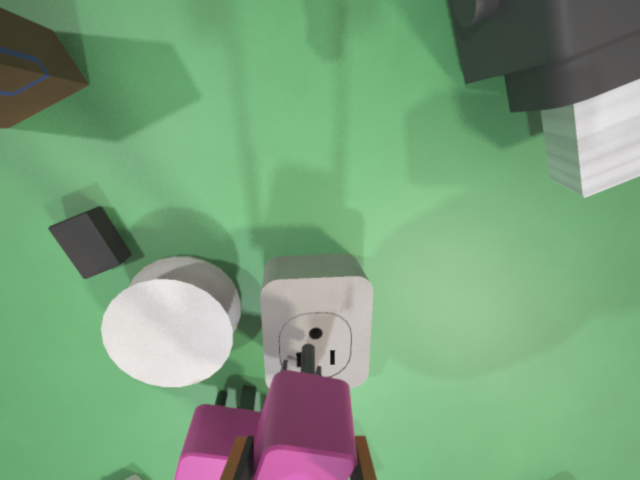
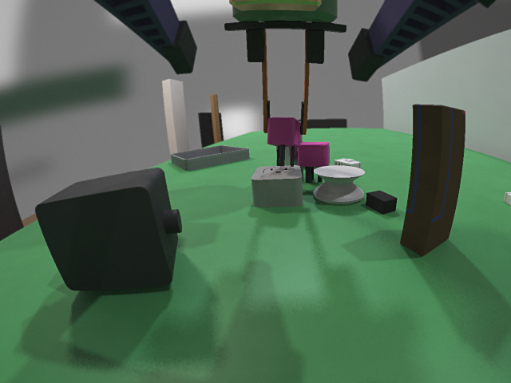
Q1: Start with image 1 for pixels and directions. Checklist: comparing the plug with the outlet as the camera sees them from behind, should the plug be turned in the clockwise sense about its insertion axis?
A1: No
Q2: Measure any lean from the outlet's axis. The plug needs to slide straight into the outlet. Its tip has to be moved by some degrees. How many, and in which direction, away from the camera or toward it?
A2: 11 degrees, away from the camera.
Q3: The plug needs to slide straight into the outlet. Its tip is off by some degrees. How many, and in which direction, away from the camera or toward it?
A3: 11 degrees, toward the camera.
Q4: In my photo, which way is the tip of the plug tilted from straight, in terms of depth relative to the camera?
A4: Toward the camera
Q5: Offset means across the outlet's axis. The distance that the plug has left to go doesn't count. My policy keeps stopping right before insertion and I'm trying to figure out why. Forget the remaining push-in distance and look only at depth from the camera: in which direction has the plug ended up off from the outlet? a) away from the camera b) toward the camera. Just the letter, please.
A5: a
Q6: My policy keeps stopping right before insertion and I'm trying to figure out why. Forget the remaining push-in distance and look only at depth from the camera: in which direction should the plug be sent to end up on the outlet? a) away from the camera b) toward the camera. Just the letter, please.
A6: b
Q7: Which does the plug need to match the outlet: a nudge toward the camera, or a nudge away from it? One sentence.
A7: It needs a nudge toward the camera.
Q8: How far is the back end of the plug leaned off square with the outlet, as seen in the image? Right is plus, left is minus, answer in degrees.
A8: -6°
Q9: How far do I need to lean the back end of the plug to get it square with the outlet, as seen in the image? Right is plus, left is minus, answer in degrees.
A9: 6°
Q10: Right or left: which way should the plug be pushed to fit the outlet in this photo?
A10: It should be pushed to the right.
